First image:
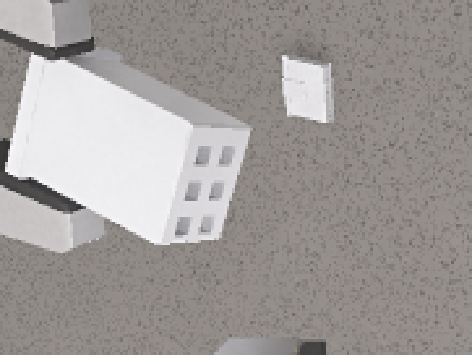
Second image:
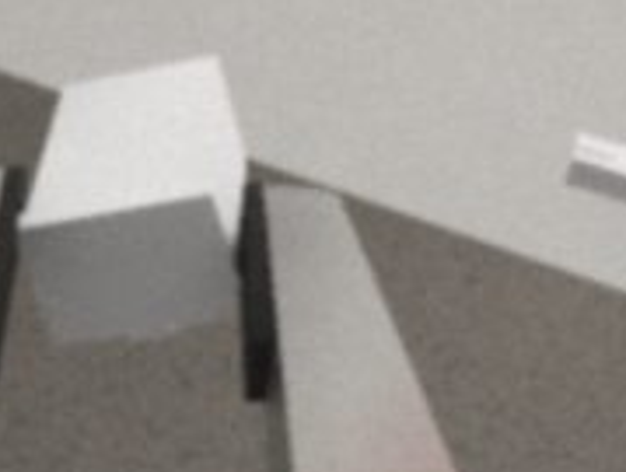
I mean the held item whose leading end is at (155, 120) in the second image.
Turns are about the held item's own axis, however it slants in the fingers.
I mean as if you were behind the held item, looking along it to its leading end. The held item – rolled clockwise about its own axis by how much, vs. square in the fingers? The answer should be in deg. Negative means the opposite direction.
-19.2

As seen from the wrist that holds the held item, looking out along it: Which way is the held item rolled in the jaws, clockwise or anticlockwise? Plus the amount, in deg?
19.2 degrees anticlockwise

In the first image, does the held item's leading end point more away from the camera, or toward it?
toward
